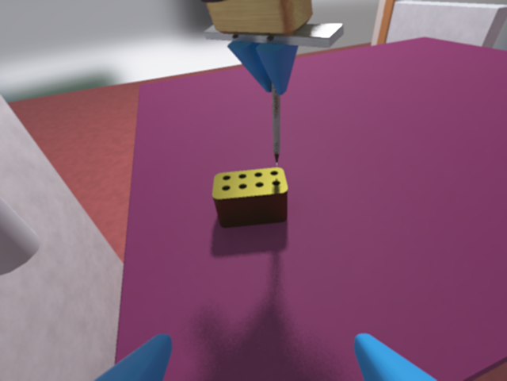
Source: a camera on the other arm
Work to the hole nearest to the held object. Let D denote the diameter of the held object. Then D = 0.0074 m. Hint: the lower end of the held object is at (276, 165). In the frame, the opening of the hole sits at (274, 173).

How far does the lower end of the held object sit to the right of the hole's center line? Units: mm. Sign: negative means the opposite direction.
+3.1
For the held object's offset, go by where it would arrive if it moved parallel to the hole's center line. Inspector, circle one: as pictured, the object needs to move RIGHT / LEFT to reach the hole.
Left
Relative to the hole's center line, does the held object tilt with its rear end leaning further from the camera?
no
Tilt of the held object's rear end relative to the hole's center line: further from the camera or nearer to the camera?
nearer
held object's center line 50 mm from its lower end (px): (276, 123)
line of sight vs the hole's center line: 53°
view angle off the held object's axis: 51°
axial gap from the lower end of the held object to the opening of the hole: 10.1 mm
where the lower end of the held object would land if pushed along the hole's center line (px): (277, 172)
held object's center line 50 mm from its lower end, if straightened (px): (275, 122)
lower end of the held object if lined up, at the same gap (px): (273, 165)
